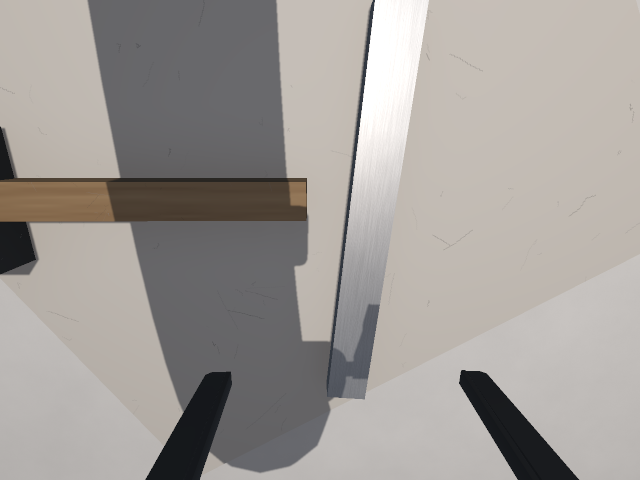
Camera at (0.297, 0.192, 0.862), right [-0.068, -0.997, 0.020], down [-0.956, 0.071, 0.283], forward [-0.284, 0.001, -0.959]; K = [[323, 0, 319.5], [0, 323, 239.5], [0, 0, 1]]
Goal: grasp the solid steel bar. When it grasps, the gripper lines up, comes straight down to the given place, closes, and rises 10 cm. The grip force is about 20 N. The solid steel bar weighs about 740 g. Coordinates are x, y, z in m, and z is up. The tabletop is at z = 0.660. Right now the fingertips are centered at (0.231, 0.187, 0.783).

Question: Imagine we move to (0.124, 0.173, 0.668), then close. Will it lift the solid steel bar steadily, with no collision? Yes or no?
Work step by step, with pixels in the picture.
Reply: Open fingertips: (311, 390) and (403, 390)
Their height above the table: 0.008 m
Way in: clear.
The fingers overlap it by 0.006 m from their tips.
Width at the pads: 0.027 m
Once gripped, the pads press on it head-on.
Weight: about 740 g
Center of mass: (367, 229), 0.122 m horizontally from the middle of where it's gripped
That's more twist than the pads can resist.
Answer: No

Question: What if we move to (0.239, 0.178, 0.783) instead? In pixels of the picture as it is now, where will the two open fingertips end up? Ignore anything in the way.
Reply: (258, 354) and (490, 353)

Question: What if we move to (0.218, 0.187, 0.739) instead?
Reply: (260, 333) and (414, 333)

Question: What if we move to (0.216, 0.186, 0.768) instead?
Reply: (252, 383) and (442, 382)

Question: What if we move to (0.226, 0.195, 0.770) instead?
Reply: (219, 365) and (417, 364)
